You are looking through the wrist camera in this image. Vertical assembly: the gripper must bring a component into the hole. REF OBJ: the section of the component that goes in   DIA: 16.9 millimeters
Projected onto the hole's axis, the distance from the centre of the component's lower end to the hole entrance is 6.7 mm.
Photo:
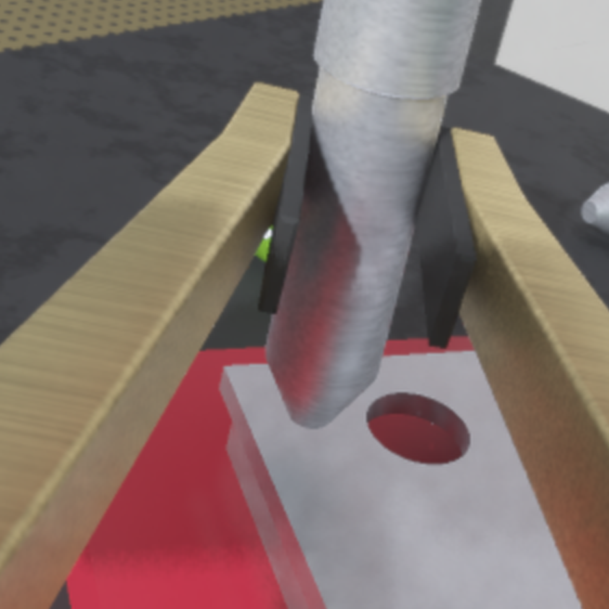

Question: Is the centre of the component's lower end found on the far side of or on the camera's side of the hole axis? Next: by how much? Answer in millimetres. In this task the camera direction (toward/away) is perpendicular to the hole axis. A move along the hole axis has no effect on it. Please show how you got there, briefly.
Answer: Leading end at (309, 413), hole at (418, 427)
Gap along the axis ≈ 6.7 mm
Pushed straight in, it lands at (301, 448)
Its miss has a component of 54.2 px towards the camera
Scale that way ≈ 4.04 px/mm
Offset = 54.2 / 4.04 = 13.4 mm
Answer: camera's side, 13.4 mm

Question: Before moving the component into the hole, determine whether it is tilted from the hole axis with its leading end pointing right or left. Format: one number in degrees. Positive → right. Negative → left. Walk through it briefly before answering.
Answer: Leading end at (309, 413)
50 mm back along its center line: (377, 110)
If it were straight, that would be at (385, 112)
The difference has a component of 8.7 px left
At about 7.61 px/mm, that's 8.7 / 7.61 = 1.1 mm
Its top leans asin(1.1 / 50) = 1° that way, so its leading end points right
Answer: 1
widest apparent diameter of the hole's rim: 108 px
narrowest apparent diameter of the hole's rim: 66 px
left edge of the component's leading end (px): (288, 407)
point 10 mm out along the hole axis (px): (433, 377)
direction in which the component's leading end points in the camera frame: [-0.20, 0.89, 0.40]
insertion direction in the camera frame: [-0.22, 0.89, 0.40]
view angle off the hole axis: 53 deg
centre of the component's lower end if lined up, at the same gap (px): (428, 394)
